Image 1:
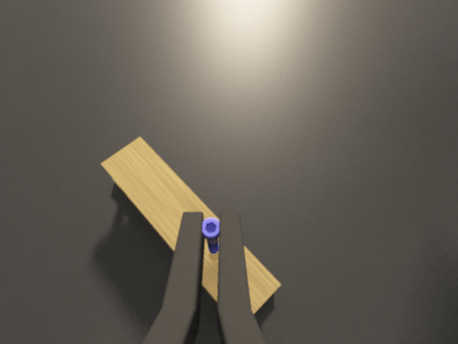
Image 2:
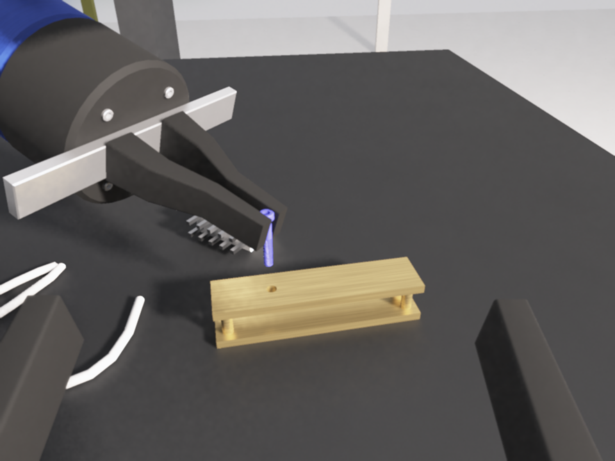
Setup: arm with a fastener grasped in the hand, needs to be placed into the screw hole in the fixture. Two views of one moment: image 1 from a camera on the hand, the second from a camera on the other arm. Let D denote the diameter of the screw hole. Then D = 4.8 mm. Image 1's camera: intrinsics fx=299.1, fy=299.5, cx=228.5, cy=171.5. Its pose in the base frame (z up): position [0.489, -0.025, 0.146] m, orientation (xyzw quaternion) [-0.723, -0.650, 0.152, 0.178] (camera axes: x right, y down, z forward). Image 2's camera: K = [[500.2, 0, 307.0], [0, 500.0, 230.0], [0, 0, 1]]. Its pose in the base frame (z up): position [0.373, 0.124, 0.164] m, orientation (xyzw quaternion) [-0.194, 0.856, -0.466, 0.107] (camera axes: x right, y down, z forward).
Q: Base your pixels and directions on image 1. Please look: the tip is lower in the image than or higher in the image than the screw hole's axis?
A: lower
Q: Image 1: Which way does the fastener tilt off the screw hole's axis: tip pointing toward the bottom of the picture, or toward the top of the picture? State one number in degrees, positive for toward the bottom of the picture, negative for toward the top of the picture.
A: 1
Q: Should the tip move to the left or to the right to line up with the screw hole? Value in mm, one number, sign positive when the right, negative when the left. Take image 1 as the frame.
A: 0
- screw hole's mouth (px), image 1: [214, 254]
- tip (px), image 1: [213, 248]
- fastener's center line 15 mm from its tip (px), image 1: [212, 237]
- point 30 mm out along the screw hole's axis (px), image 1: [211, 235]
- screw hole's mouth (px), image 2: [271, 288]
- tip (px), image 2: [268, 263]
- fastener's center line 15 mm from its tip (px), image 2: [267, 235]
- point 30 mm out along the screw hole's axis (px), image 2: [268, 233]
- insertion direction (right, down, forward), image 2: [0.00, 0.84, 0.54]
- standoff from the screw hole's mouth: 14 mm
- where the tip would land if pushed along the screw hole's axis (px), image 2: [269, 288]
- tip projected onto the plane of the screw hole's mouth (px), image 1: [214, 256]
